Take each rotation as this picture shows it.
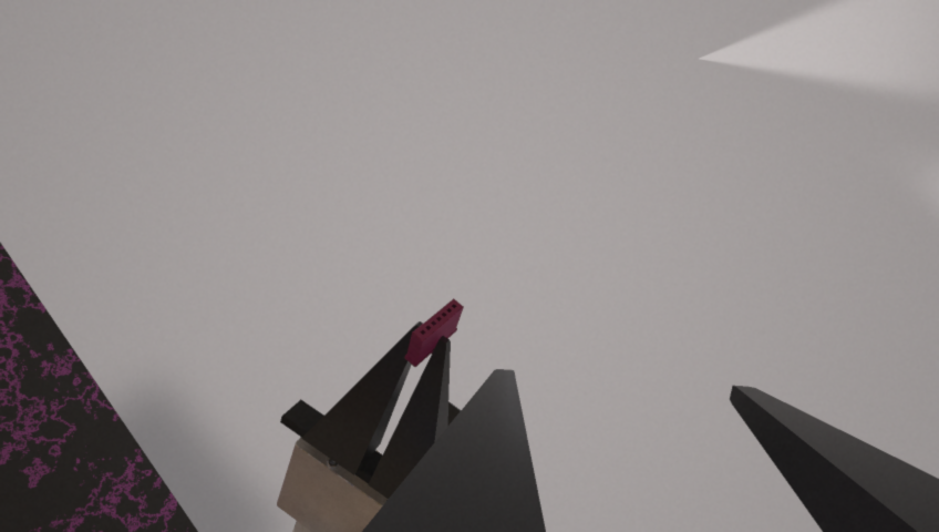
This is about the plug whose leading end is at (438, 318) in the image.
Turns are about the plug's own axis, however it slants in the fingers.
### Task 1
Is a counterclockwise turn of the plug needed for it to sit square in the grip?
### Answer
Yes
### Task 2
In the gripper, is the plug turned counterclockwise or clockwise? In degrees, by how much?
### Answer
Clockwise, 11°
